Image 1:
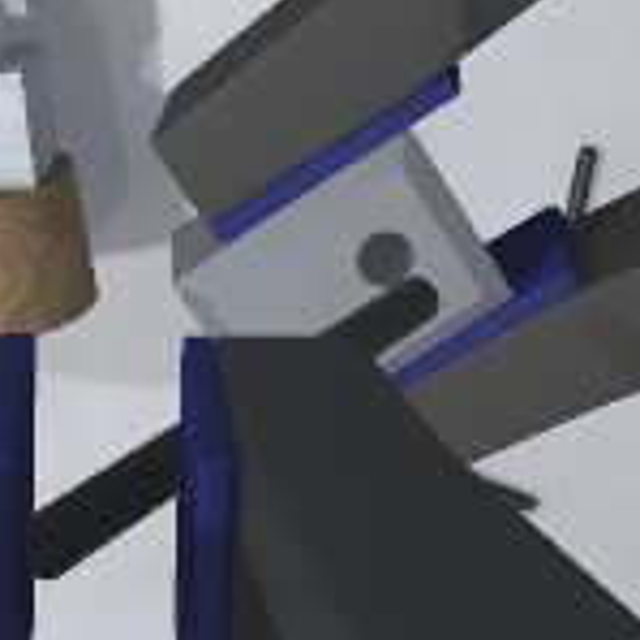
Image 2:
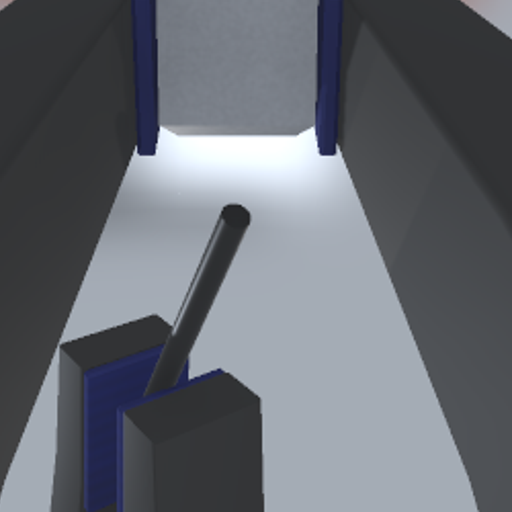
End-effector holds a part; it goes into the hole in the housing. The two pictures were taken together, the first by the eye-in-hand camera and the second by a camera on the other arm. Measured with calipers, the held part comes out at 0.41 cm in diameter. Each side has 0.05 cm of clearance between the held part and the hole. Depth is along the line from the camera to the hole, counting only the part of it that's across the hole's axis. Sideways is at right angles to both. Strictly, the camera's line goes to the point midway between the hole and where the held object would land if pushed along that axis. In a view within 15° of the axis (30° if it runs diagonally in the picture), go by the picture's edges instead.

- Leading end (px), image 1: [416, 300]
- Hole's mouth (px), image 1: [385, 259]
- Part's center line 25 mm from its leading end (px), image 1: [278, 391]
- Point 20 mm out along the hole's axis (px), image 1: [411, 327]
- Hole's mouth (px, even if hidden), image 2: [230, 121]
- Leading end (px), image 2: [236, 215]
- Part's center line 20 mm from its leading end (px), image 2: [198, 301]
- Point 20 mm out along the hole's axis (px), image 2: [230, 263]
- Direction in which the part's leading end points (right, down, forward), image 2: [0.27, -0.75, -0.60]
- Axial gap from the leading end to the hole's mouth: 0.013 m
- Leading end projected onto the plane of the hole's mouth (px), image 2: [236, 124]
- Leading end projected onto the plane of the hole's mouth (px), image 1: [400, 259]

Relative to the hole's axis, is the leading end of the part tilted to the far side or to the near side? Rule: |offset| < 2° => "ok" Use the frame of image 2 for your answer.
Near side

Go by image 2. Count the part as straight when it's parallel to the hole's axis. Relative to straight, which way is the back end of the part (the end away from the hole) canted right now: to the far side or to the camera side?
Far side

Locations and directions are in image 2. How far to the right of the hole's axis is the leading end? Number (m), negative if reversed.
+0.001

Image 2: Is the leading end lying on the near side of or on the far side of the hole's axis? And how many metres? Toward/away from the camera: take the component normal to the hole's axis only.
0.001 m to the near side

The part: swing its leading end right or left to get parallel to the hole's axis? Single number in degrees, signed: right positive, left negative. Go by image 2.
-16

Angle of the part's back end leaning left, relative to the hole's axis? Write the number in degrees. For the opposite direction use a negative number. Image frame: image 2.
+16
